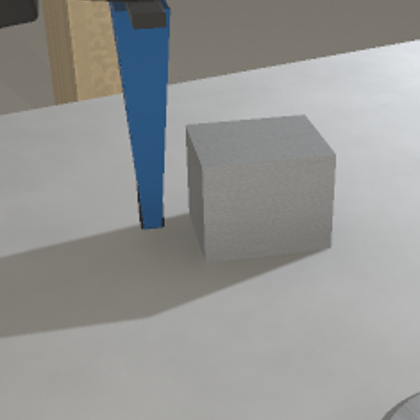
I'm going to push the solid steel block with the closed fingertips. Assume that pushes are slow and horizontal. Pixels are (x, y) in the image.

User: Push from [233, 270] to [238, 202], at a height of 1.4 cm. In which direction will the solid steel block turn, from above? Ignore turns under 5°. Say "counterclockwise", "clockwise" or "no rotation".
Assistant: clockwise
